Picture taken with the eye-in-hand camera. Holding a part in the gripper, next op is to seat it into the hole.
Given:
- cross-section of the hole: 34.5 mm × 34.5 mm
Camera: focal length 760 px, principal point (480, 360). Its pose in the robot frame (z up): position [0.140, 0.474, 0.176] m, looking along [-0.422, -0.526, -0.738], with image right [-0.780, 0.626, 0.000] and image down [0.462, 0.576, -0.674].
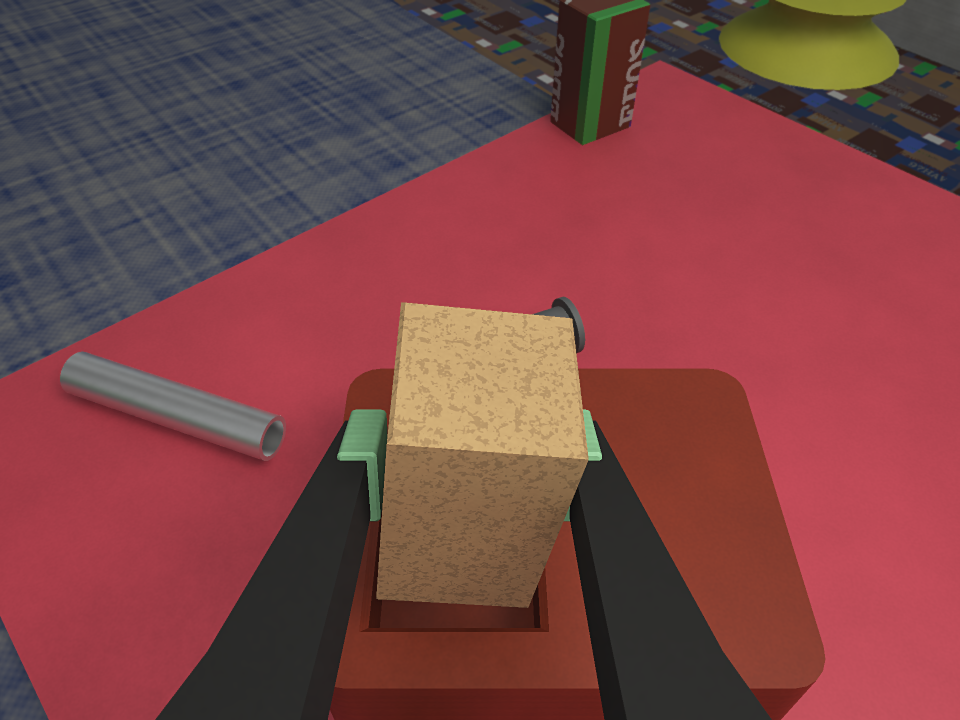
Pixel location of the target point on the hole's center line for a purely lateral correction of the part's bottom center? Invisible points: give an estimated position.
(454, 516)

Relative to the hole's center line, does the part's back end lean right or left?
Right

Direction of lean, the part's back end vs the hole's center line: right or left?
Right

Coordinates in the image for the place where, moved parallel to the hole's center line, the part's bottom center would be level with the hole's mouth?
(455, 566)

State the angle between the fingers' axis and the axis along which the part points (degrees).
67.5 degrees

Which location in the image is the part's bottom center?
(454, 537)

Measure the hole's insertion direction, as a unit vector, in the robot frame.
[0.00, 0.00, -1.00]

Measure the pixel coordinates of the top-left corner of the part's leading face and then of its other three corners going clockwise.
(391, 475), (518, 484), (523, 605), (380, 597)

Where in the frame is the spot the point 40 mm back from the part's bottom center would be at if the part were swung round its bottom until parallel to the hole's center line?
(448, 411)

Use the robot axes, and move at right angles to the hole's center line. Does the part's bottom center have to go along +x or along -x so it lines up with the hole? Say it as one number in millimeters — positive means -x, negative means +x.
2.9

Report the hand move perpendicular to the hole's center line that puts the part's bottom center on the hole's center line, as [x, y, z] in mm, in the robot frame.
[-2.9, -3.7, 0.0]

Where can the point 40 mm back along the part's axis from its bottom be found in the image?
(480, 412)

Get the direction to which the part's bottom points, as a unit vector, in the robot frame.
[0.10, -0.08, -0.99]

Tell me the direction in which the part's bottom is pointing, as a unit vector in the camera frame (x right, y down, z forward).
[-0.13, 0.67, 0.73]

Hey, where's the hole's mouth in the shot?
(456, 546)

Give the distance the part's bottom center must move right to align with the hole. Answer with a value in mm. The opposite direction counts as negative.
0.3

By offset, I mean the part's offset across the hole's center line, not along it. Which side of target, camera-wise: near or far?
Near.

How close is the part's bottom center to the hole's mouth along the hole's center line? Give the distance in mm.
12.3 mm

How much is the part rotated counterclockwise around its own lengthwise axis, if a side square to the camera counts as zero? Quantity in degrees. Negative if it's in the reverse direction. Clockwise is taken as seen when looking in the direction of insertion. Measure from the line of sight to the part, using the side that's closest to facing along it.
9.3
